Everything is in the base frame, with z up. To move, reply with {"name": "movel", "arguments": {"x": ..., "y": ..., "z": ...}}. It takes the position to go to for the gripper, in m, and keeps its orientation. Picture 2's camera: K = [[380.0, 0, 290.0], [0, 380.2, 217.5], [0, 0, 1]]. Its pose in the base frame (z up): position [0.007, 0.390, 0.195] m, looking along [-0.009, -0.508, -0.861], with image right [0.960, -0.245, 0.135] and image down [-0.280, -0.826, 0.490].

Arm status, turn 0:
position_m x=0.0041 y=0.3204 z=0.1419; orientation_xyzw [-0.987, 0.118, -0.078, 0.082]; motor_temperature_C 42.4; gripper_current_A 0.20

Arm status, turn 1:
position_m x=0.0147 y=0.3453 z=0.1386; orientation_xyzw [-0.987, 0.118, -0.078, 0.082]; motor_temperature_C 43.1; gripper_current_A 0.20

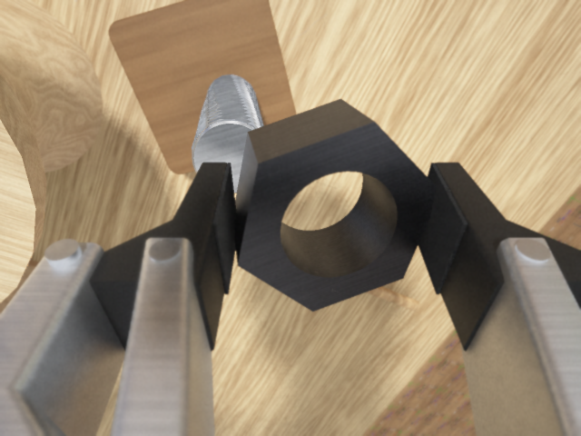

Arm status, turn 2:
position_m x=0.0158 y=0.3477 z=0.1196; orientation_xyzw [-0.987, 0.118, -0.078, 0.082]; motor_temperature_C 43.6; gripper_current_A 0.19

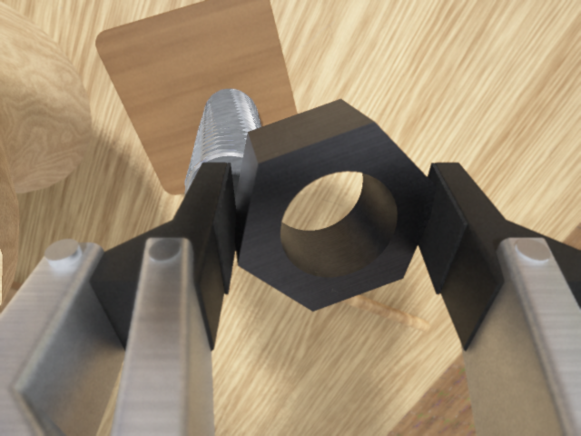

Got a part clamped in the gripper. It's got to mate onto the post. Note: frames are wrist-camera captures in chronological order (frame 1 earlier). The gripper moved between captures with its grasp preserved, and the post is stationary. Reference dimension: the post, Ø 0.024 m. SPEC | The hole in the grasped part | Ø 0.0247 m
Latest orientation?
[-0.987, 0.118, -0.078, 0.082]

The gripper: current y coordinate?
0.3477 m

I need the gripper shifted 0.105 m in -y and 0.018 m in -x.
{"name": "movel", "arguments": {"x": -0.0022, "y": 0.2427, "z": 0.1196}}
